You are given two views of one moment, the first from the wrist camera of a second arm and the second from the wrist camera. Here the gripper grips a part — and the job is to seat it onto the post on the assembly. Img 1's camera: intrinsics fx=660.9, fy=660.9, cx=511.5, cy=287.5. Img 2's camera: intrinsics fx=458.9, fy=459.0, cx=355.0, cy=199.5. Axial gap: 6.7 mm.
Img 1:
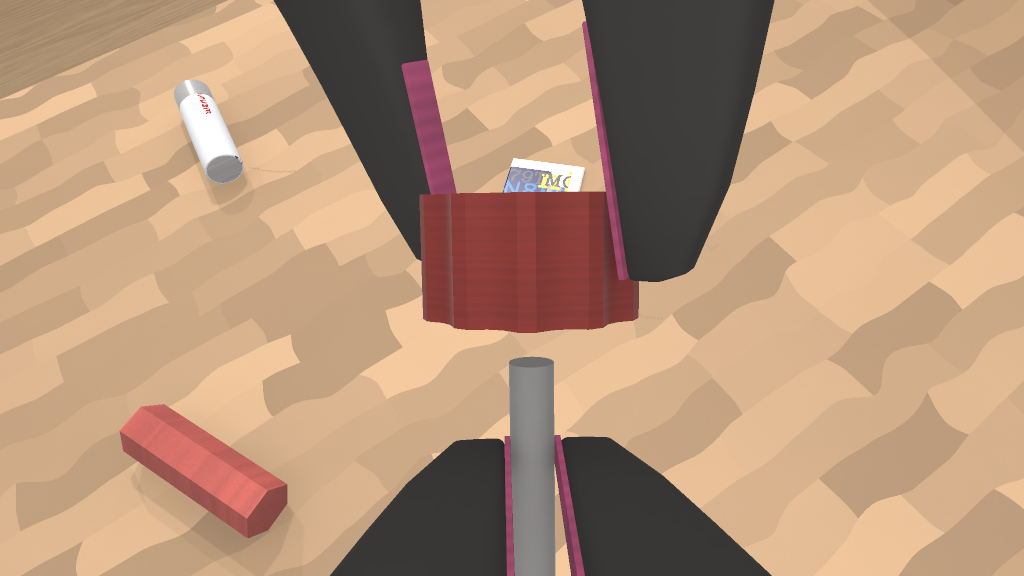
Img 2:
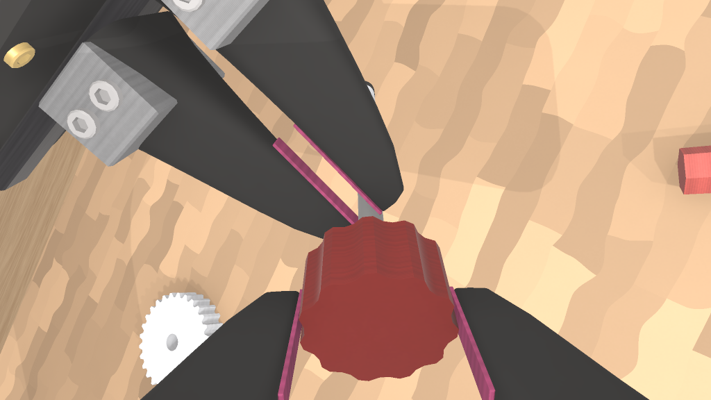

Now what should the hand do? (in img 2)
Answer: It's lined up and straight, so slide it straight on.
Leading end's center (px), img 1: (530, 311)
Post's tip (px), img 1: (531, 361)
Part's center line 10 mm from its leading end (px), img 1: (530, 235)
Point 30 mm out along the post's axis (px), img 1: (528, 130)
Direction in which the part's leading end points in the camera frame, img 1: [0.01, 0.99, 0.13]
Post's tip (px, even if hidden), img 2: (372, 250)
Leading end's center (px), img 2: (374, 272)
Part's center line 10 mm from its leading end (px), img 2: (376, 309)
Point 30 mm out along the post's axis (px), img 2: (380, 371)
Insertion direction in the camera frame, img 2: [-0.01, -0.56, 0.83]
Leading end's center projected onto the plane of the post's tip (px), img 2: (373, 250)
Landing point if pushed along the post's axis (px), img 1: (531, 361)
